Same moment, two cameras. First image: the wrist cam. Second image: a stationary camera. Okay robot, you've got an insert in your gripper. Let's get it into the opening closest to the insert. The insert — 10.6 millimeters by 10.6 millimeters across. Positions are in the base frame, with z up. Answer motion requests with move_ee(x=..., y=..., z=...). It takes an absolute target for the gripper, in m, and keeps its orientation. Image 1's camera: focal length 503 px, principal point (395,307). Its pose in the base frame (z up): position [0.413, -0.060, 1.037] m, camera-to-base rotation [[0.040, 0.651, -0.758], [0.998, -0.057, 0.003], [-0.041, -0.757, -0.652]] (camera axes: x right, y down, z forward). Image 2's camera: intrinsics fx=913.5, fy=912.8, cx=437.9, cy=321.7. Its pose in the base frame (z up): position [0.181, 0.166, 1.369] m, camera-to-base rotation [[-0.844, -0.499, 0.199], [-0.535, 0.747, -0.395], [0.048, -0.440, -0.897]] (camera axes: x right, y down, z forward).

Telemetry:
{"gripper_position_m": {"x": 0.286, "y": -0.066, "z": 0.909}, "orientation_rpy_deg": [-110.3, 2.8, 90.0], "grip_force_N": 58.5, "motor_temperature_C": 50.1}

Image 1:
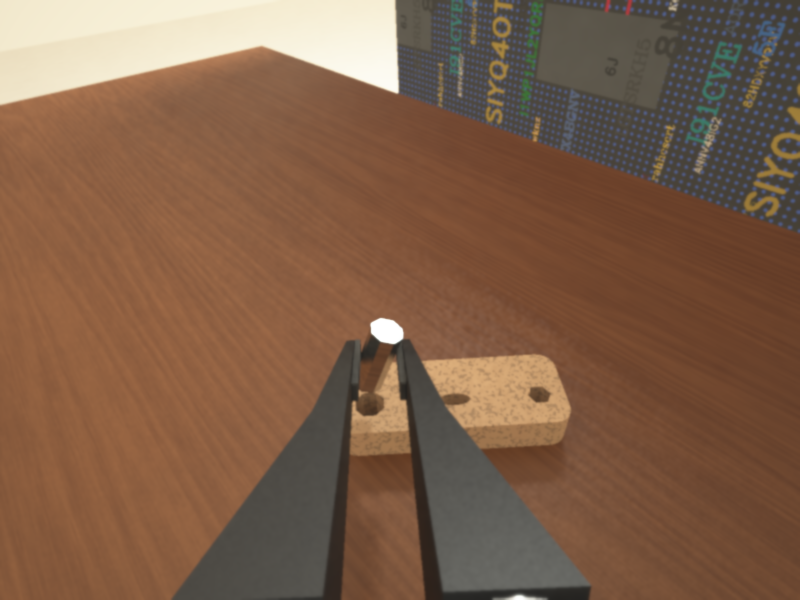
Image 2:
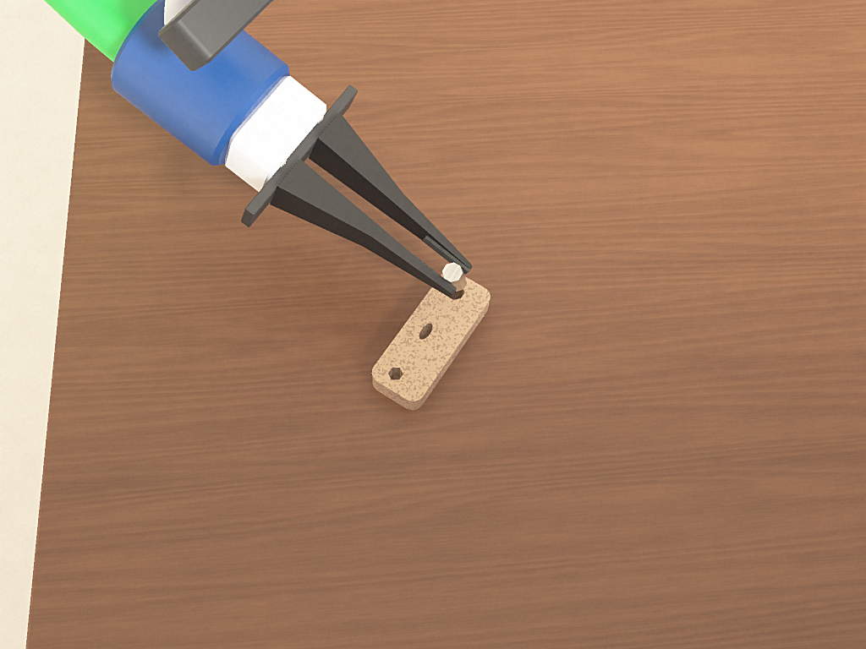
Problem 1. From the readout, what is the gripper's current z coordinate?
0.909
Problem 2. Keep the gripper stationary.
move_ee(x=0.286, y=-0.066, z=0.909)
